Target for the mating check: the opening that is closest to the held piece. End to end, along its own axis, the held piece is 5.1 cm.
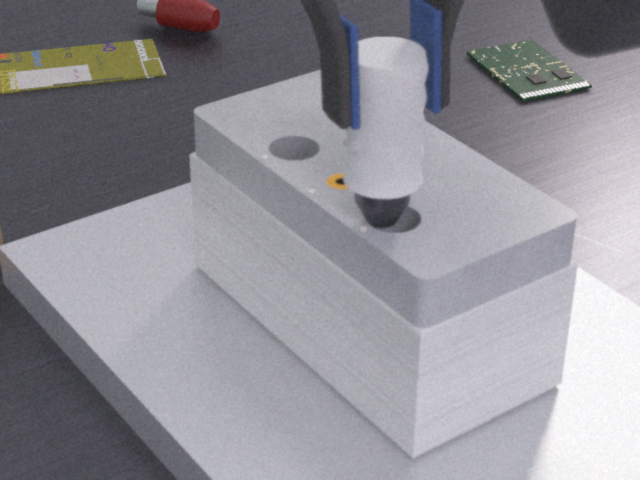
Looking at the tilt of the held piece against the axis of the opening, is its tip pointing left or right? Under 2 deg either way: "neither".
neither
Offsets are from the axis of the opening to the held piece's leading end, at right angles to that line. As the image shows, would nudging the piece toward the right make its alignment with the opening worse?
No
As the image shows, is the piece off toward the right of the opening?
No
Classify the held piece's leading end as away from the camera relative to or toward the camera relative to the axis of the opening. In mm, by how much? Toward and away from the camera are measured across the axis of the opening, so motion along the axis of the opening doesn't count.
toward, 2 mm
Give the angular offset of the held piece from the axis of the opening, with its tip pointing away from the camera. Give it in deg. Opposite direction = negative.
0
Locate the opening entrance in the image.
(393, 218)
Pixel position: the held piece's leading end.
(381, 220)
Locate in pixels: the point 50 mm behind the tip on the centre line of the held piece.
(386, 57)
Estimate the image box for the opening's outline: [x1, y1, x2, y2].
[365, 203, 421, 233]
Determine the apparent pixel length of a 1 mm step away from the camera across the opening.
1.9
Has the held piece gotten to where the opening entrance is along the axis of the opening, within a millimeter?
yes
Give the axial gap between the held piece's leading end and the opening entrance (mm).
0 mm
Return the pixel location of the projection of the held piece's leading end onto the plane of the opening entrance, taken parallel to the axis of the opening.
(381, 220)
